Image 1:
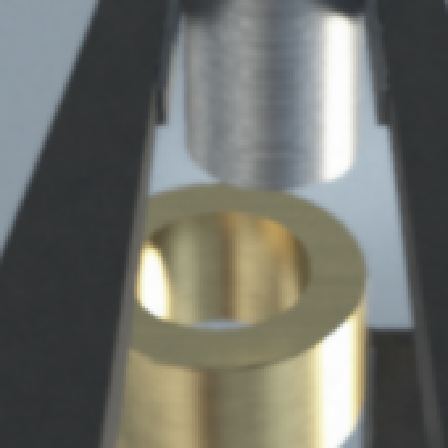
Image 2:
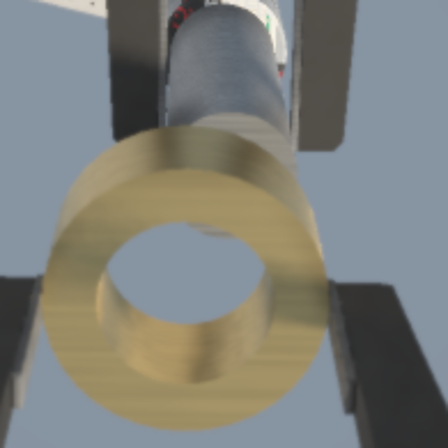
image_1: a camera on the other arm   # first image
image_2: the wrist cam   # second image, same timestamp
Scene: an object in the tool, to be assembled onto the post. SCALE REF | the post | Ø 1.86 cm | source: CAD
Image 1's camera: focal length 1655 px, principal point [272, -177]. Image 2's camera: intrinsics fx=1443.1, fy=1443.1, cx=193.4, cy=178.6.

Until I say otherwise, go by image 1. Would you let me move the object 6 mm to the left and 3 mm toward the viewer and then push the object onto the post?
Not yet. That move goes the wrong way. Shift the object 6 mm to the right and 3 mm toward the viewer. Then push it straight on.
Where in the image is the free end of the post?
[272, 139]
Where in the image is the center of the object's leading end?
[220, 267]
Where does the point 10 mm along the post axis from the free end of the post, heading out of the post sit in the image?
[272, 216]
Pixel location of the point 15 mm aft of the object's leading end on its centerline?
[222, 371]
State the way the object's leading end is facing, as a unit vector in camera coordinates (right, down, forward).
[0.00, -0.92, -0.39]
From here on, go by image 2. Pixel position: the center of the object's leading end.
[186, 250]
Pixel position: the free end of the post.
[230, 176]
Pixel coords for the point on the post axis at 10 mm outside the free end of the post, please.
[231, 202]
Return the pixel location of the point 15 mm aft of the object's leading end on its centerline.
[185, 300]
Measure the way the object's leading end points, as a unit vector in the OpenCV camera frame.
[0.00, -0.34, 0.94]
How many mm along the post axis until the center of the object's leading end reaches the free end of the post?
19 mm
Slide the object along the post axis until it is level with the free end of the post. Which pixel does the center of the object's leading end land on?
[187, 196]
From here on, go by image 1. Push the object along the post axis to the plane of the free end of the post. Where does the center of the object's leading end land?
[218, 123]
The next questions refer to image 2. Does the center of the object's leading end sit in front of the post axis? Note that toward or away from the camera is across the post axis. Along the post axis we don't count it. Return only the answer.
no
